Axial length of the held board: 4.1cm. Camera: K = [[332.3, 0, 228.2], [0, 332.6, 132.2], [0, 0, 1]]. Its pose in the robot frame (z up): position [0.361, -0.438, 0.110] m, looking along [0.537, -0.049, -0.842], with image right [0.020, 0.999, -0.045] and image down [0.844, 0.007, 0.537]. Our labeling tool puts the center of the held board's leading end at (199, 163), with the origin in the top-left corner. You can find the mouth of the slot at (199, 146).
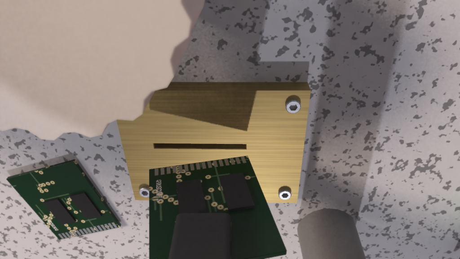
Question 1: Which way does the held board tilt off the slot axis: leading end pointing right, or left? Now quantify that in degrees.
14° left
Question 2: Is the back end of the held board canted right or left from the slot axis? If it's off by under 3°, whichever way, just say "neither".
right
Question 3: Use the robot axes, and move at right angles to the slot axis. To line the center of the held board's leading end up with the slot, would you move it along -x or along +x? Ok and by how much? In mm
0.3 mm +x
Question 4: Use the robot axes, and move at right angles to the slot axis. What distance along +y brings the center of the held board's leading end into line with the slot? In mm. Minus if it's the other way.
-1.3
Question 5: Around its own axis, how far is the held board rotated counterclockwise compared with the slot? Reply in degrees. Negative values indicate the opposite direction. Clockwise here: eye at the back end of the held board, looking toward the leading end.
0
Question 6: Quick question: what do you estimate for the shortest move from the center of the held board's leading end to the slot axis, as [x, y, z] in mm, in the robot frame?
[0.3, -1.3, 0.0]
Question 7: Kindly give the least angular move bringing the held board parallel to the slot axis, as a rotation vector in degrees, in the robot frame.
[14, -1, 0]
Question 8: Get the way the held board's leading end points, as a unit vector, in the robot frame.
[-0.01, -0.24, -0.97]
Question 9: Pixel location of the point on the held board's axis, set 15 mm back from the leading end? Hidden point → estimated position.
(205, 193)
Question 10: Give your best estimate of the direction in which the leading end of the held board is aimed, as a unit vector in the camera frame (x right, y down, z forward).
[-0.20, -0.53, 0.82]
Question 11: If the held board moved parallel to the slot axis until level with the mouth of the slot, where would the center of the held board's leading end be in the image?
(203, 145)
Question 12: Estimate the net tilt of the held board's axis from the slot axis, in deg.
14
